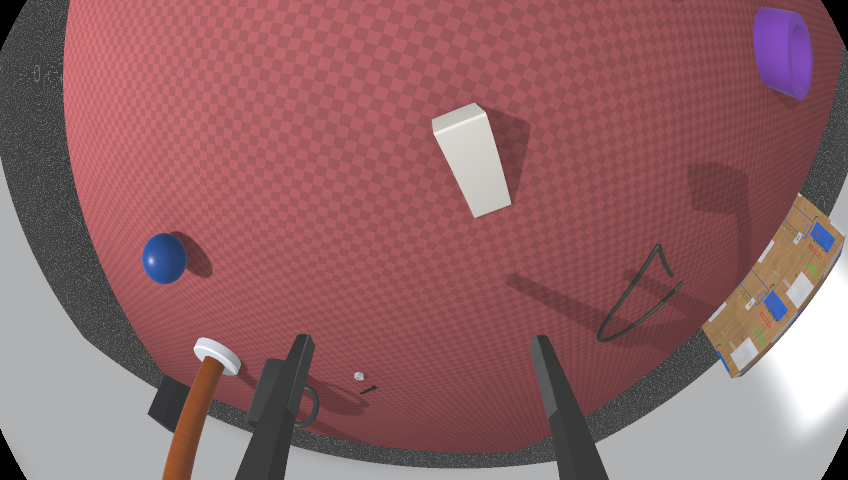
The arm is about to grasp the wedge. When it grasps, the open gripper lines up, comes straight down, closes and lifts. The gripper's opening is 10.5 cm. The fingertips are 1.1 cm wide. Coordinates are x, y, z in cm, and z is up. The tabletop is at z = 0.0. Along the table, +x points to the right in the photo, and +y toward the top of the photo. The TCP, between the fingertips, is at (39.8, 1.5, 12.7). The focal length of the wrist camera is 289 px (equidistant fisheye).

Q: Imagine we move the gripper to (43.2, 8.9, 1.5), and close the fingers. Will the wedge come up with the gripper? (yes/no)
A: yes

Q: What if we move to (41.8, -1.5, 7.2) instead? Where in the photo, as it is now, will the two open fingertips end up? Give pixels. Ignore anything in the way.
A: (373, 301) and (526, 299)

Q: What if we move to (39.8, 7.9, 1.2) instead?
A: (345, 136) and (499, 137)
